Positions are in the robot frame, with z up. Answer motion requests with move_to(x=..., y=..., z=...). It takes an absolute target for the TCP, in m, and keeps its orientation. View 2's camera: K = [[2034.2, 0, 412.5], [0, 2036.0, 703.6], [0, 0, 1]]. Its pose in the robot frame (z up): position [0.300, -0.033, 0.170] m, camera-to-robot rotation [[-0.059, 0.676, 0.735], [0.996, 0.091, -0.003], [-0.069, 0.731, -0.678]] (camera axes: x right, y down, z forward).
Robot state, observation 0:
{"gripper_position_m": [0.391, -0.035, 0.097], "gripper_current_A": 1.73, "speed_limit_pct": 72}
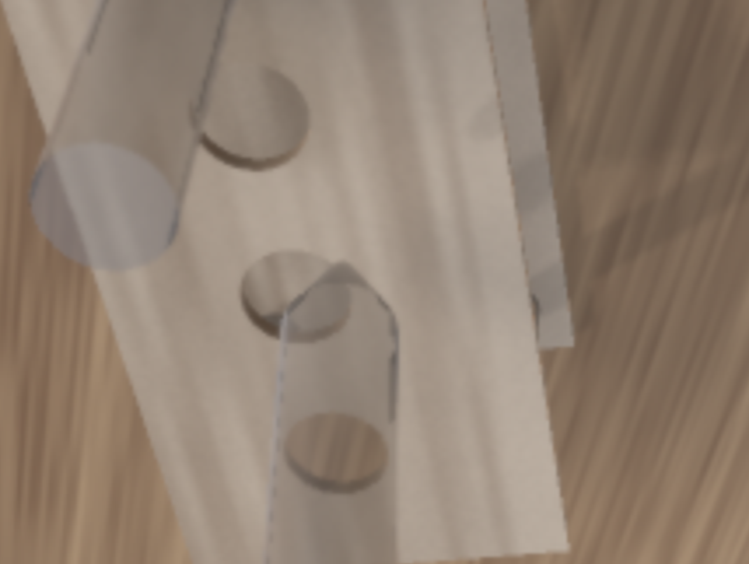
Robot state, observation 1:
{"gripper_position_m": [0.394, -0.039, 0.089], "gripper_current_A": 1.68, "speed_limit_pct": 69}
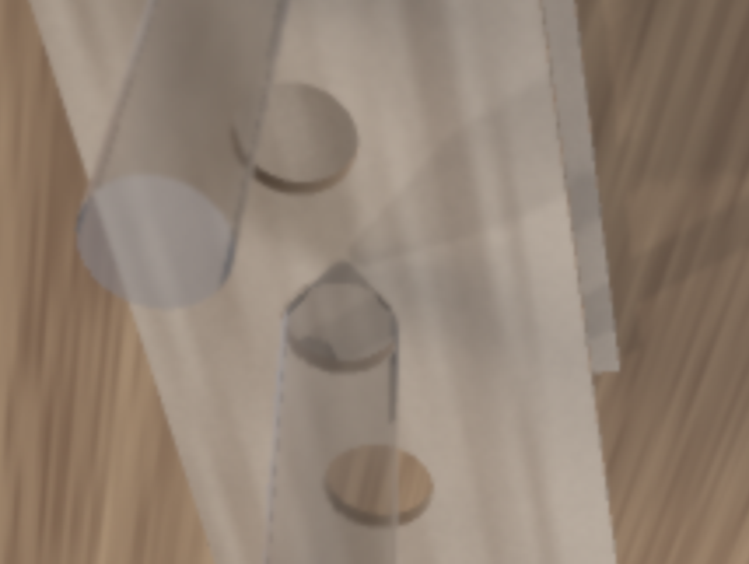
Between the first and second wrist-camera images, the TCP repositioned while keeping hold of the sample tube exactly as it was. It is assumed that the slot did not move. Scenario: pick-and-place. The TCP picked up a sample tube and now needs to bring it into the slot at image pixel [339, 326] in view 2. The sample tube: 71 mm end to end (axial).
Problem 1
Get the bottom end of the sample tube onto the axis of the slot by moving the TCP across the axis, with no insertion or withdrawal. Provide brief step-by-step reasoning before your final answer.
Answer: Now at [0.394, -0.039, 0.089]
Move by [0.006, 0.000, 0.000]
x: 0.394 + 0.006 = 0.400
y: -0.039 + 0.000 = -0.039
z: 0.089 + 0.000 = 0.089
Answer: move_to(x=0.400, y=-0.039, z=0.089)
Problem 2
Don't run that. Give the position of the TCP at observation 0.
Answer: [0.391, -0.035, 0.097]
